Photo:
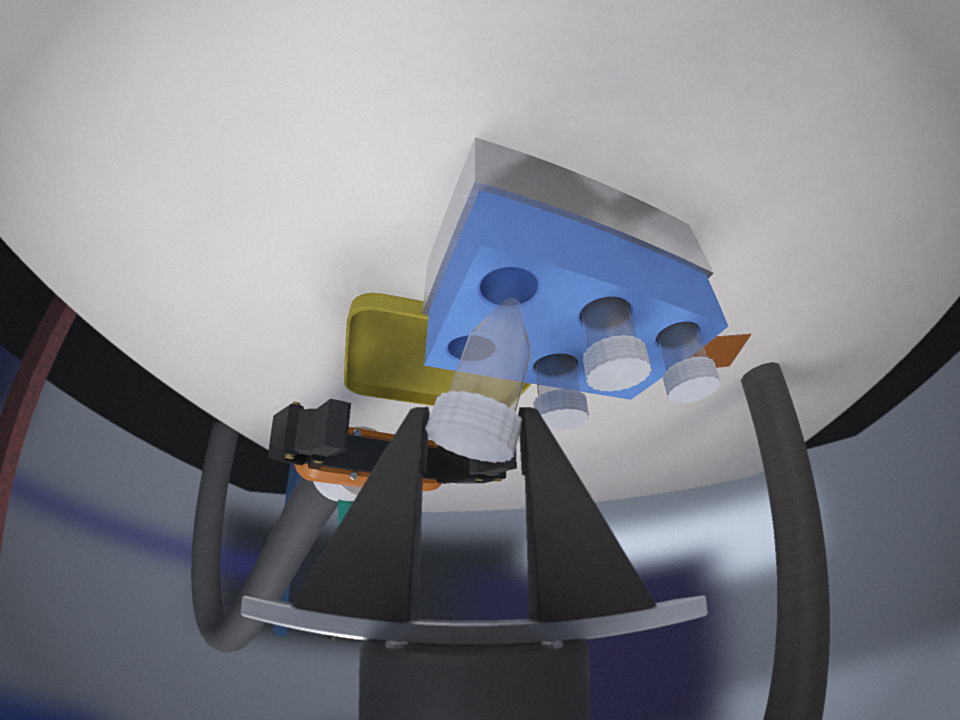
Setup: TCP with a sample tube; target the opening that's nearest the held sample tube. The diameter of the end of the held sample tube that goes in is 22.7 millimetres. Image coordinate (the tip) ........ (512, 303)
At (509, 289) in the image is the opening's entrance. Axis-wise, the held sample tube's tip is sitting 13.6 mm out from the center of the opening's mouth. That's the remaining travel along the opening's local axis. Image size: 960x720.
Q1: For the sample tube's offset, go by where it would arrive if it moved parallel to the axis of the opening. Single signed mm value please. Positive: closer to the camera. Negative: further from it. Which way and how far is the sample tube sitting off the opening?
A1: 7.4
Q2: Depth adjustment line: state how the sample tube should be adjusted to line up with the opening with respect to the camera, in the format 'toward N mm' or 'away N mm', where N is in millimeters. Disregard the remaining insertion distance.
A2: away 7.4 mm
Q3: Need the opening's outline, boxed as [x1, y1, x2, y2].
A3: [479, 268, 538, 307]
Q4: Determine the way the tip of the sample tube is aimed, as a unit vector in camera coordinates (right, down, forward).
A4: [0.27, -0.82, 0.50]
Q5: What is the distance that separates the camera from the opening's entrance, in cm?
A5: 16.5 cm
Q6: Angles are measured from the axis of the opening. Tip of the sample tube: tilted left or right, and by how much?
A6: Right by 16°
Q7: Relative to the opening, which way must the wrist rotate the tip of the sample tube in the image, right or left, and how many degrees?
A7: Left, 16 degrees
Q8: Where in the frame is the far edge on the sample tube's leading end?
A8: (512, 307)
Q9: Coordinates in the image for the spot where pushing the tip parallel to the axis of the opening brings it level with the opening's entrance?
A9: (510, 277)
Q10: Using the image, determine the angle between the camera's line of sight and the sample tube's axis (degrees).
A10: 51°
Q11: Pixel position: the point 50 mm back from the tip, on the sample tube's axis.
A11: (476, 422)
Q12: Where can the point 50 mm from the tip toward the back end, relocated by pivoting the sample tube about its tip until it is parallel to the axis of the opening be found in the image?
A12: (520, 426)
